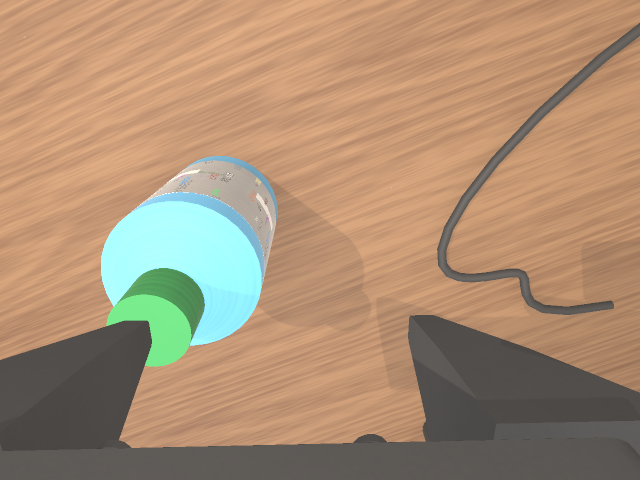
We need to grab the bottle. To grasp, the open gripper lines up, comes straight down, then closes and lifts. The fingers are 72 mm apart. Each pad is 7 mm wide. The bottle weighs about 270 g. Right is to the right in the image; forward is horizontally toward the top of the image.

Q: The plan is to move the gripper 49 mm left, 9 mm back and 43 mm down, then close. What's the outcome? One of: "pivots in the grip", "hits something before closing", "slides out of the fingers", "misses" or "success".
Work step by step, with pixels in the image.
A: Open fingertips: [60, 291] and [254, 287]
Their height above the table: 118 mm
Way in: clear.
The fingers overlap it by 21 mm from their tips.
Width at the pads: 28 mm
Once gripped, the pads press on it head-on.
Weight: about 270 g
Center of mass: [203, 242], 5 mm horizontally from the middle of where it's gripped
The pads can hold that.
Answer: success

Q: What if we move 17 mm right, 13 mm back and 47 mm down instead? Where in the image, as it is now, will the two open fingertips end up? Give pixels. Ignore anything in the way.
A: [238, 293] and [425, 290]

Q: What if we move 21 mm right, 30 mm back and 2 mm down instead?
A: [236, 411] and [469, 406]
